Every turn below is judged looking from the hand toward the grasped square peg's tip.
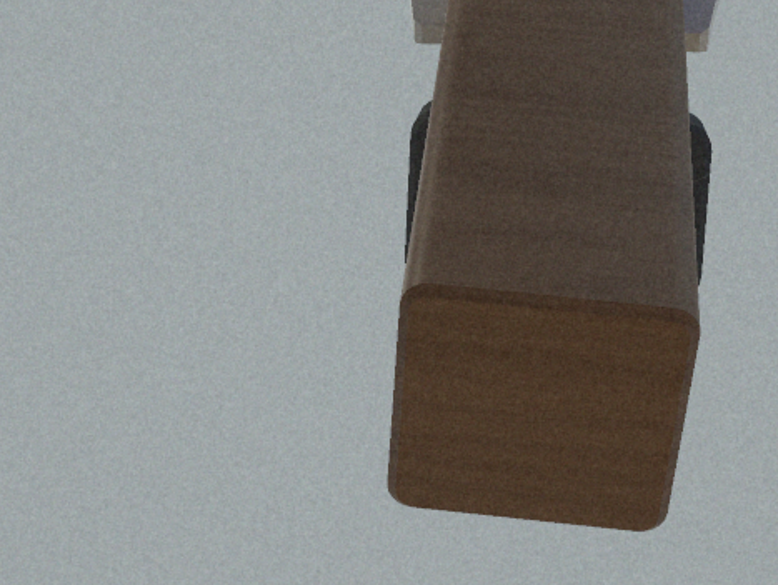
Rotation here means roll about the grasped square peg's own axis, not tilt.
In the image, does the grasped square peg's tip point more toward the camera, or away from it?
toward

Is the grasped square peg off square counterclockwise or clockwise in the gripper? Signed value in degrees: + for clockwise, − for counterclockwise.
-4
